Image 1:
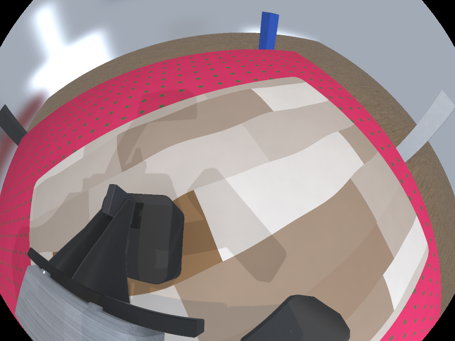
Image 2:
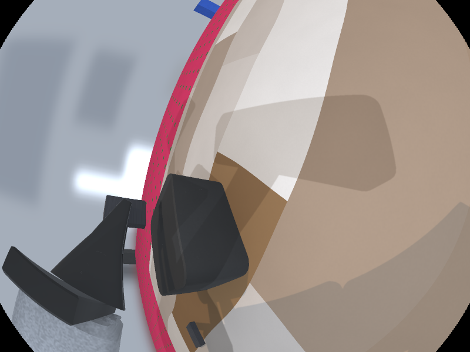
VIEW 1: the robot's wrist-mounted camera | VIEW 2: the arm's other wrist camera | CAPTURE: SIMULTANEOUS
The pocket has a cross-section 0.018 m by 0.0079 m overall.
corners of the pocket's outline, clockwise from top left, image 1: (134, 202), (144, 202), (139, 229), (129, 227)
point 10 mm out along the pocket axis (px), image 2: (143, 215)
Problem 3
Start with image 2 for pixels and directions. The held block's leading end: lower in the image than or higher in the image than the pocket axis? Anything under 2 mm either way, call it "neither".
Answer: neither
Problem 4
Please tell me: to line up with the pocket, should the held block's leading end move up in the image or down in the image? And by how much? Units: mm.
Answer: 0 mm
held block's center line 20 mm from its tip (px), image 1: (112, 199)
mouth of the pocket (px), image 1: (136, 215)
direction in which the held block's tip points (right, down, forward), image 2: [0.79, 0.17, 0.60]
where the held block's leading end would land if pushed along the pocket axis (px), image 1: (138, 216)
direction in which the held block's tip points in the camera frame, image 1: [-0.01, 0.50, 0.86]
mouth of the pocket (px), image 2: (160, 216)
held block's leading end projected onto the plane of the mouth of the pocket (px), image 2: (161, 216)
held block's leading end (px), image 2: (145, 214)
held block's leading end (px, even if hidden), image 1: (131, 211)
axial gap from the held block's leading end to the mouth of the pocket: 9 mm
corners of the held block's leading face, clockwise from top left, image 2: (145, 201), (146, 224), (145, 227), (144, 205)
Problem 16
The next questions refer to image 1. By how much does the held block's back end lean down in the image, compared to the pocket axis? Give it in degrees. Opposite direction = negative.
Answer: 0.0
